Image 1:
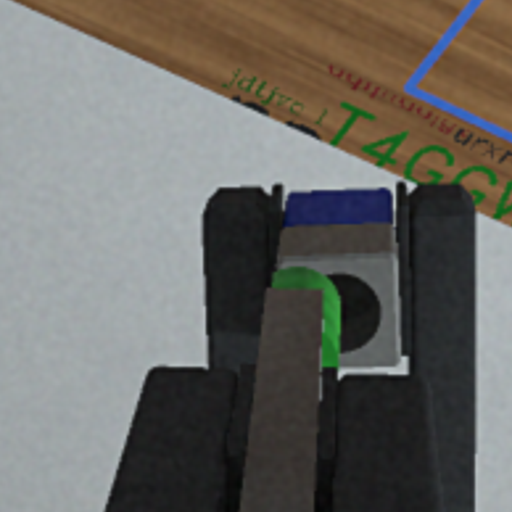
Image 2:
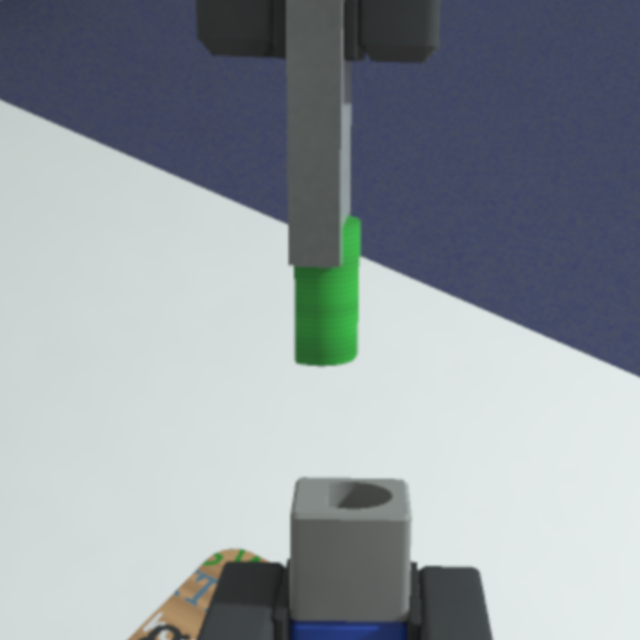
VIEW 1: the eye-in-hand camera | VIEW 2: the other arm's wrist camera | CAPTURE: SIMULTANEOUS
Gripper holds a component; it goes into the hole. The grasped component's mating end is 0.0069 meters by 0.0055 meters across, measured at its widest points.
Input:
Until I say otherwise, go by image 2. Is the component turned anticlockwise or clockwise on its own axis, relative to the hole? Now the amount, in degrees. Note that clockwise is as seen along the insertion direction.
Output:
clockwise, 3.9°

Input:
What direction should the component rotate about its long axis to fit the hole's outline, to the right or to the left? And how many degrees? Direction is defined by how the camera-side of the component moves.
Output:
right, 3.9°

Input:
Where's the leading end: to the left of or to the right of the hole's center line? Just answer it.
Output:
left

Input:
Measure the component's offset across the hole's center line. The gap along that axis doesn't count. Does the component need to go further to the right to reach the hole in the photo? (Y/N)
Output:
Y

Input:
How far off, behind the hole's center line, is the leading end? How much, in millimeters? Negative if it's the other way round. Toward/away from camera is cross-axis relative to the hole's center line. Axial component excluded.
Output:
4.8

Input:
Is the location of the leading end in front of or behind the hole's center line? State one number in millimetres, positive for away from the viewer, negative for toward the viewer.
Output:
4.8

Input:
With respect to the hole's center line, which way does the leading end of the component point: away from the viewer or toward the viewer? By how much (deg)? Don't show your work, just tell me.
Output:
away, 3.6°

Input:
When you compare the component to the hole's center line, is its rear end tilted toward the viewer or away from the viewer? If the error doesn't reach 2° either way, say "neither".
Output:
toward

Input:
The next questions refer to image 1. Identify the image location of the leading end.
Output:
(297, 304)

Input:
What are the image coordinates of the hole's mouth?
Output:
(339, 313)

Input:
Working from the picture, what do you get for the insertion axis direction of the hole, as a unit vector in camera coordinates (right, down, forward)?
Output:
[0.01, -0.33, 0.94]

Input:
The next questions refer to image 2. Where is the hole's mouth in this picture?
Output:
(351, 495)

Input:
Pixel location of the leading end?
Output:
(319, 356)

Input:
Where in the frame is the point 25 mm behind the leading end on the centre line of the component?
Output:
(320, 58)

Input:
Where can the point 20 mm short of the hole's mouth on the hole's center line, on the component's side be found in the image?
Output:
(355, 271)

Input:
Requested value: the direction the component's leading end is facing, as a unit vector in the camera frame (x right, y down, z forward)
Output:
[-0.03, 0.90, 0.43]

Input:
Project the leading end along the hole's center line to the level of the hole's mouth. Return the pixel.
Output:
(319, 477)

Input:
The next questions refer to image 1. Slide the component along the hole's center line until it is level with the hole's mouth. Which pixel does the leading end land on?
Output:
(301, 263)

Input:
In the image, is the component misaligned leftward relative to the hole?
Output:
Yes

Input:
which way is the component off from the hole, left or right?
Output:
left
